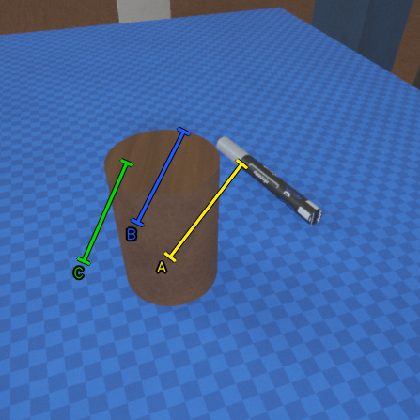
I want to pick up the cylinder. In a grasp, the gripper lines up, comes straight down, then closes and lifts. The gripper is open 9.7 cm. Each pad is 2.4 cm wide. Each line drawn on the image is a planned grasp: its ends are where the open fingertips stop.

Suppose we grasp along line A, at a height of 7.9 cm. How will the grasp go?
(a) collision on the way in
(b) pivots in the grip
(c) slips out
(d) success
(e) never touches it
c
